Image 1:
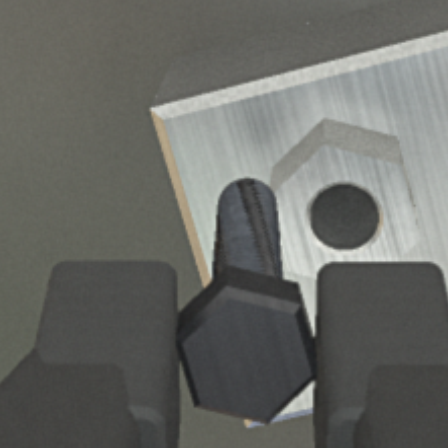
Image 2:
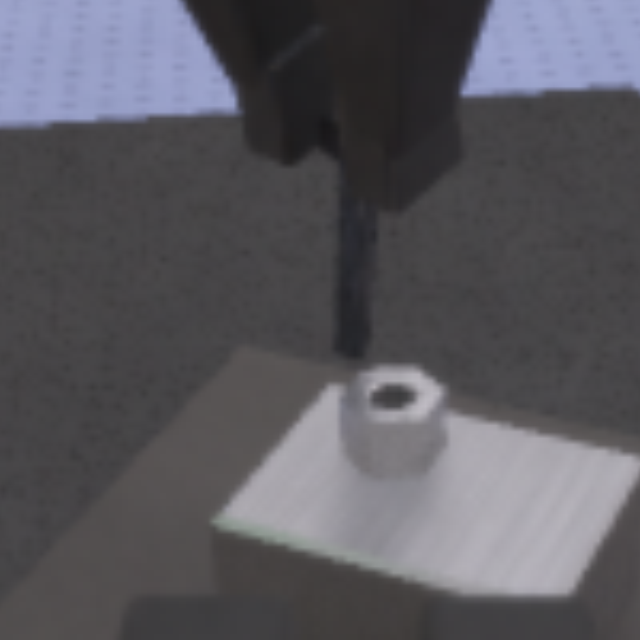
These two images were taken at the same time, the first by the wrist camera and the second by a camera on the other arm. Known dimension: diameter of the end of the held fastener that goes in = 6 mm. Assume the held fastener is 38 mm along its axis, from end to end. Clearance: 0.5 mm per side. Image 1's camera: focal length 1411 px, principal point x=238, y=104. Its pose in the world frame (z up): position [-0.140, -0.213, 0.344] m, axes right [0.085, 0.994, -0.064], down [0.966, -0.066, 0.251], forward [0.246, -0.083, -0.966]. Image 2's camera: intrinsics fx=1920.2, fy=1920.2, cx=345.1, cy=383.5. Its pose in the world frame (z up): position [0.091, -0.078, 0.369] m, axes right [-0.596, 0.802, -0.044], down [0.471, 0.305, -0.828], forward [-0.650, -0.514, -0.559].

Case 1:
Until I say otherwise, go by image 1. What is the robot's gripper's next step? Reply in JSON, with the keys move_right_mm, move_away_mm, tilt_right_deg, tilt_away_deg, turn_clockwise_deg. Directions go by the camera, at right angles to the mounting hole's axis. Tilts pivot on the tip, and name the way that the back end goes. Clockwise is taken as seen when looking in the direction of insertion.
{"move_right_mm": 9.5, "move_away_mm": 1.6, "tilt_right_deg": -3, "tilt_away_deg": 3, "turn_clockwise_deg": 0}

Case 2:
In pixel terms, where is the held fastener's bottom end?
x=247, y=206

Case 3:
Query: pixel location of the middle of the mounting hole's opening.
x=344, y=219

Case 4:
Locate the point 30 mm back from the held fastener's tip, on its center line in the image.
x=247, y=317

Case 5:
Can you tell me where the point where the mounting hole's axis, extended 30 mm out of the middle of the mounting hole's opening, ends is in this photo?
x=347, y=345

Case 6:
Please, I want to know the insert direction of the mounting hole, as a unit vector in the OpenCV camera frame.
[0.06, -0.25, 0.97]

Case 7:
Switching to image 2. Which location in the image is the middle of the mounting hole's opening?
x=392, y=394

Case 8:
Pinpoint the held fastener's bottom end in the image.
x=352, y=348

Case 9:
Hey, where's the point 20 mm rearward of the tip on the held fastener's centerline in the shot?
x=356, y=230

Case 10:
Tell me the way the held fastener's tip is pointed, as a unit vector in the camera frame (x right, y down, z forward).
[-0.03, 0.82, 0.57]

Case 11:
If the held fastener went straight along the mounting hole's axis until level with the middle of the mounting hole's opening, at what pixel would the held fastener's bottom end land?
x=353, y=365

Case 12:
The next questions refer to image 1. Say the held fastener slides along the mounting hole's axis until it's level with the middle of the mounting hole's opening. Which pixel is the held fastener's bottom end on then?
x=249, y=196

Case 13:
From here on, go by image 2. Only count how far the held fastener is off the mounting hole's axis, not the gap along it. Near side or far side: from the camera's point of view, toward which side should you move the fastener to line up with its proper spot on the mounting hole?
Near side

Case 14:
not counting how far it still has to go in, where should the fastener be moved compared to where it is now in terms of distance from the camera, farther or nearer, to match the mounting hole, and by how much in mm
nearer, 7.9 mm
